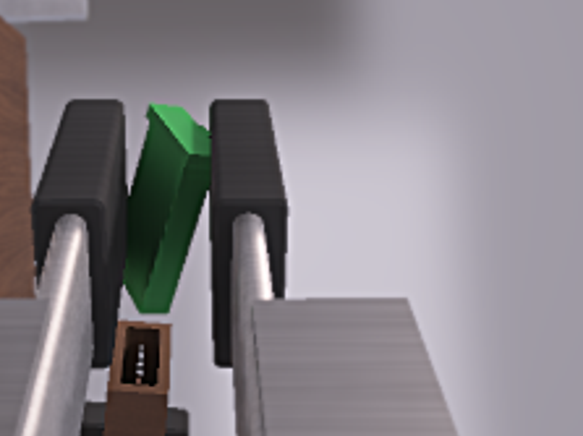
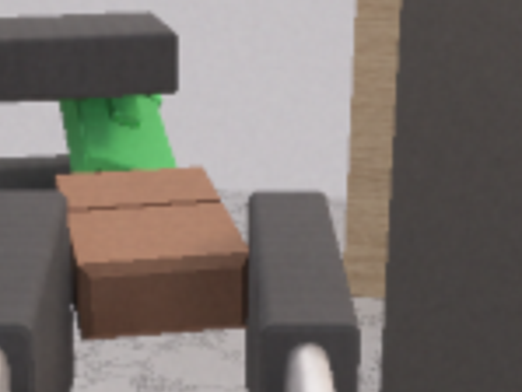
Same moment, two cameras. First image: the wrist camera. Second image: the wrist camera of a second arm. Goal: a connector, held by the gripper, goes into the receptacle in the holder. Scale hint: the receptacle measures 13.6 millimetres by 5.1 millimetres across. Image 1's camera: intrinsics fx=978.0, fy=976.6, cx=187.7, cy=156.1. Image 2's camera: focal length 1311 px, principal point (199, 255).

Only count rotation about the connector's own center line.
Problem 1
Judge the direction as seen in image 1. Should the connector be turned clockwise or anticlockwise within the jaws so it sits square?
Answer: Clockwise

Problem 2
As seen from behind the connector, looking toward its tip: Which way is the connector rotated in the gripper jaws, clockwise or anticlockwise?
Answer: Anticlockwise

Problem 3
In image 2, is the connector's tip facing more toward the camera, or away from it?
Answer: Toward

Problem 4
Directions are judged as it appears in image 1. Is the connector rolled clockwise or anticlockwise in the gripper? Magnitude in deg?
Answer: Anticlockwise, 23°
